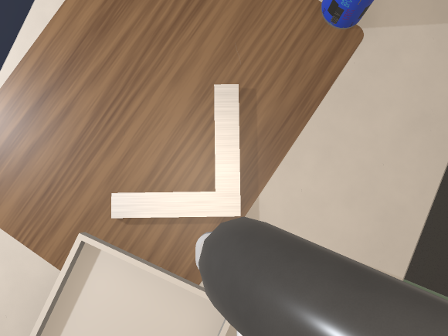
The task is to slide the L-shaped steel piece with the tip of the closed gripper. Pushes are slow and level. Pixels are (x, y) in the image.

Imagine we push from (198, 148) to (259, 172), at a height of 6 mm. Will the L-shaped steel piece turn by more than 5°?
Yes.
